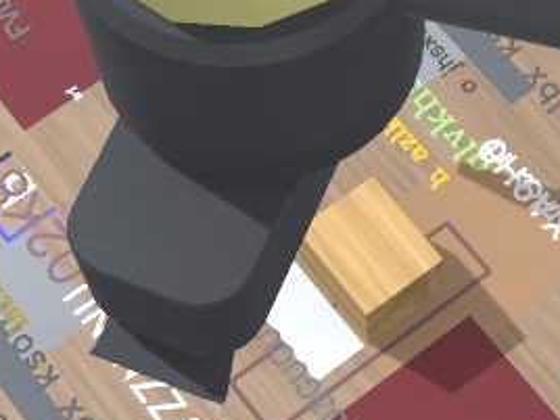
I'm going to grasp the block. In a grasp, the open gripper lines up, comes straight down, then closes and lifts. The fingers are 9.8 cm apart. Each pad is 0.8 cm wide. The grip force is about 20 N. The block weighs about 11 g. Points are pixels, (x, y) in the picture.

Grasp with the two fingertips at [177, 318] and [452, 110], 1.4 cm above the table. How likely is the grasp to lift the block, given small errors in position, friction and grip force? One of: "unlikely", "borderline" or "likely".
borderline
